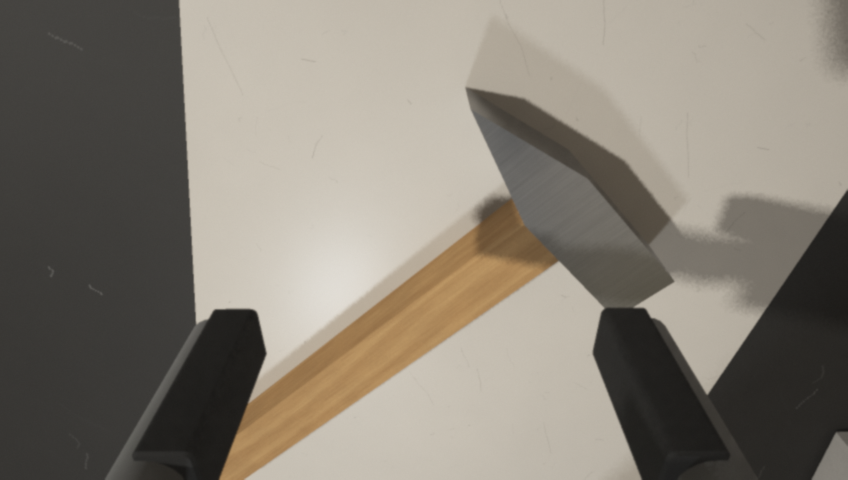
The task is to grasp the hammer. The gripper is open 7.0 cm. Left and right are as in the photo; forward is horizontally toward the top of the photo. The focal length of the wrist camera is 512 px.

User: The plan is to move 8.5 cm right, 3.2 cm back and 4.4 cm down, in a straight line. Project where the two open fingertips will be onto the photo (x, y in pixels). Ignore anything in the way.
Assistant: [585, 315] and [808, 315]

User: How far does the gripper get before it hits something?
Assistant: All the way

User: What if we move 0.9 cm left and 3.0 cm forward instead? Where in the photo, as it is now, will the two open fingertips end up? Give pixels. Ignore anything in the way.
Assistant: [186, 203] and [574, 201]

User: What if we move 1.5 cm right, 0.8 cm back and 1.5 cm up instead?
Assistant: [328, 417] and [691, 416]
